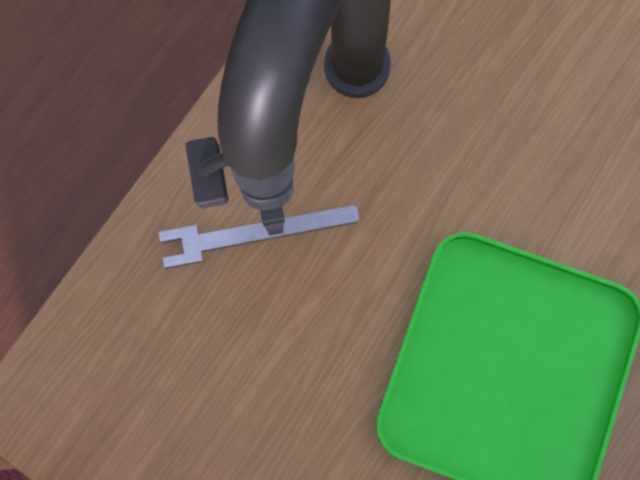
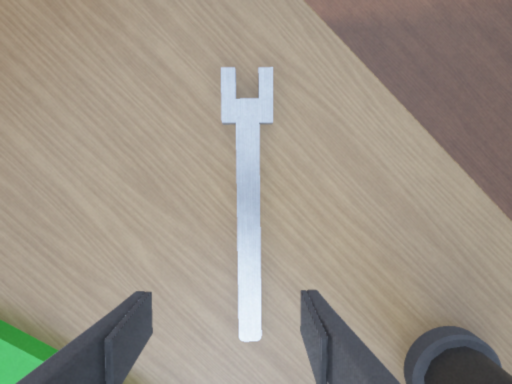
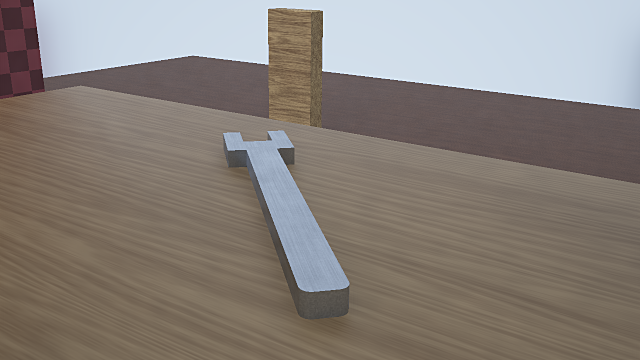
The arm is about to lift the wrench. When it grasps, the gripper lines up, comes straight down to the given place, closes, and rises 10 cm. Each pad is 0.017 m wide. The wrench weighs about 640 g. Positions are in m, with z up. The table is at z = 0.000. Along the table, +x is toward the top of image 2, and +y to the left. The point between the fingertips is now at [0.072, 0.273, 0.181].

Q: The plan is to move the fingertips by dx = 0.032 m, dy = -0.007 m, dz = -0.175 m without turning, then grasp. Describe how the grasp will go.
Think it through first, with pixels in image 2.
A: Open fingertips: [217, 195] and [278, 195]
Their height above the table: 0.006 m
Way in: clear.
The fingers overlap it by 0.007 m from their tips.
Width at the pads: 0.021 m
Once gripped, the pads press on it head-on.
Weight: about 640 g
Center of mass: [248, 195], 0.001 m horizontally from the middle of where it's gripped
The pads can hold that.
Answer: It's held firmly, and lifts cleanly.
